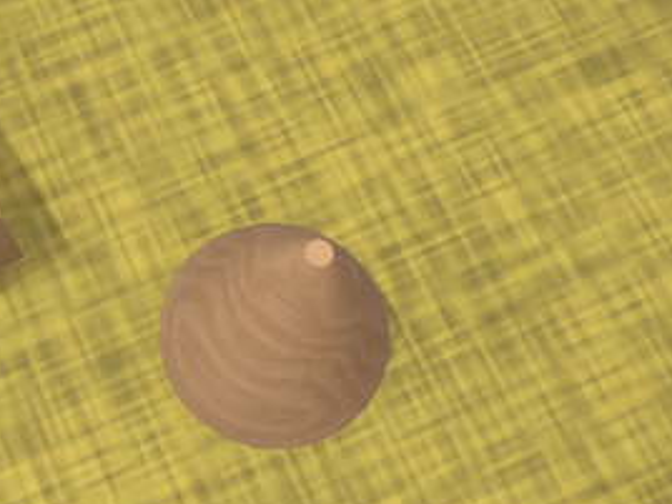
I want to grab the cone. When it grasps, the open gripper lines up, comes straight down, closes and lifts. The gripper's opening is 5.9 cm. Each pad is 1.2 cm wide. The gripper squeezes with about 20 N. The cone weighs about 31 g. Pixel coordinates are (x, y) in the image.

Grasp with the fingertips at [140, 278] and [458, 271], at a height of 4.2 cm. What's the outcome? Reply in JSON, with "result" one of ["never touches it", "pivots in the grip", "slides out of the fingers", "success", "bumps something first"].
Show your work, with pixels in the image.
Way in: clear.
The fingers overlap it by 2.2 cm from their tips.
Width at the pads: 2.1 cm
Once gripped, the pads press on it about 20° from head-on.
Weight: about 31 g
Center of mass: [283, 316], 0.2 cm horizontally from the middle of where it's gripped
The pads can hold that.
Answer: {"result": "success"}
